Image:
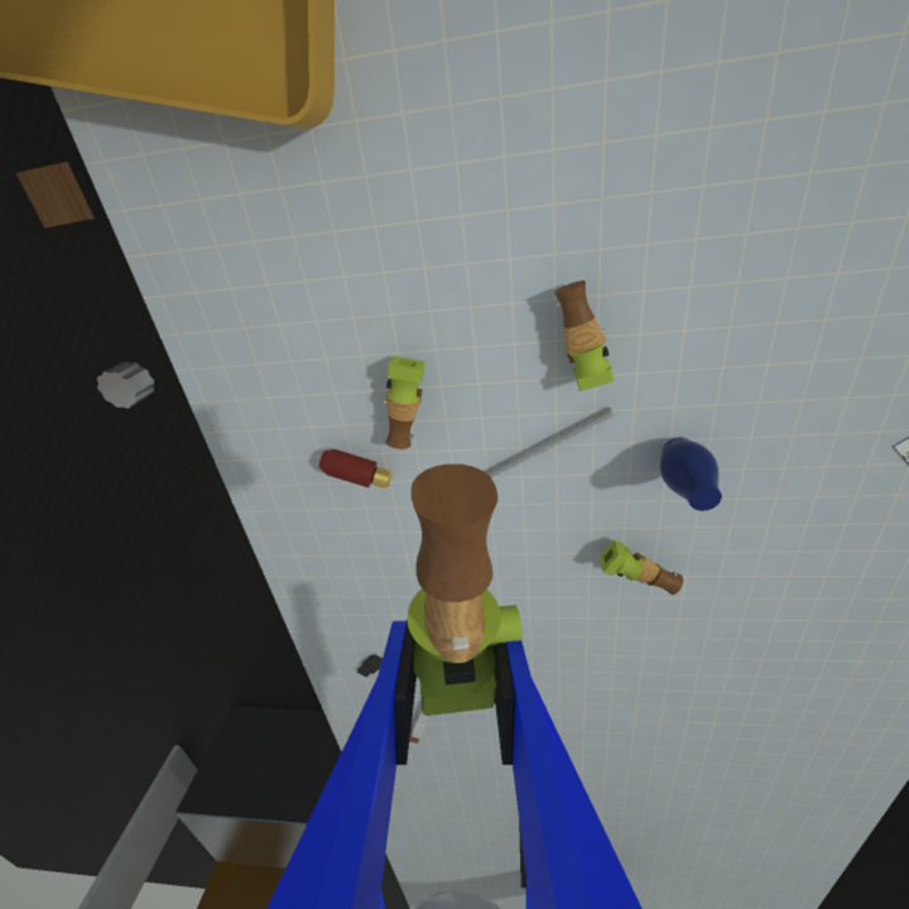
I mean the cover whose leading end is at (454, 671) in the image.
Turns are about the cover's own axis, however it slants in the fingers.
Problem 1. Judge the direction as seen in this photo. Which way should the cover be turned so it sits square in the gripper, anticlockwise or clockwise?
clockwise

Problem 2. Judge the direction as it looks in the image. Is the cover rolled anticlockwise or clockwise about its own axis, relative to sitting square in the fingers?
anticlockwise

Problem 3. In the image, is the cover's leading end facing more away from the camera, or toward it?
away
